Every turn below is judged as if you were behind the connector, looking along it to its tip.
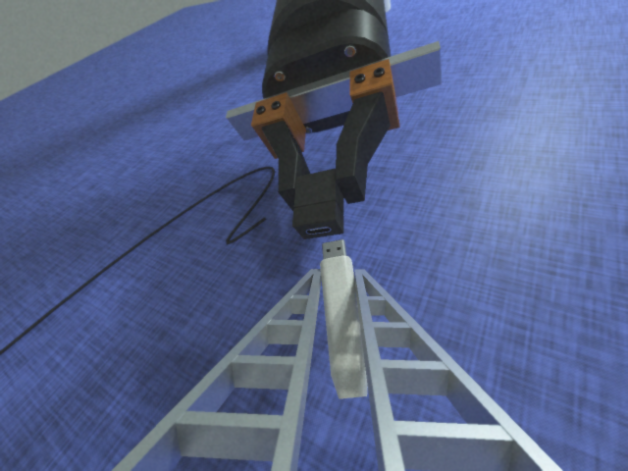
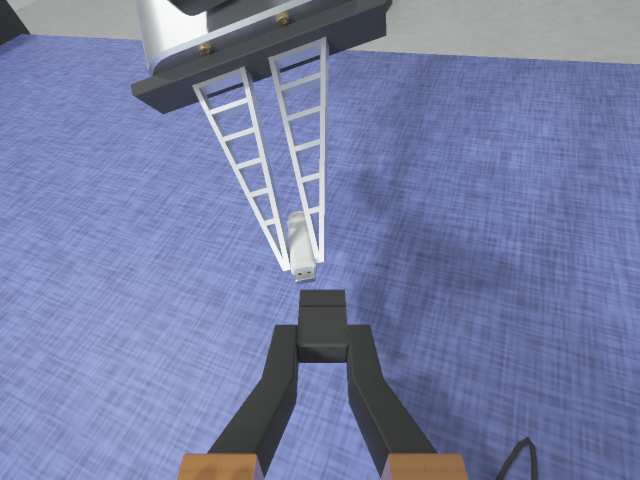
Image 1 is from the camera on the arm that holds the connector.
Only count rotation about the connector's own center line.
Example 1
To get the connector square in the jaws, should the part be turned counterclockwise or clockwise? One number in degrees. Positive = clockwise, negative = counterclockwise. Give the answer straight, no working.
+11
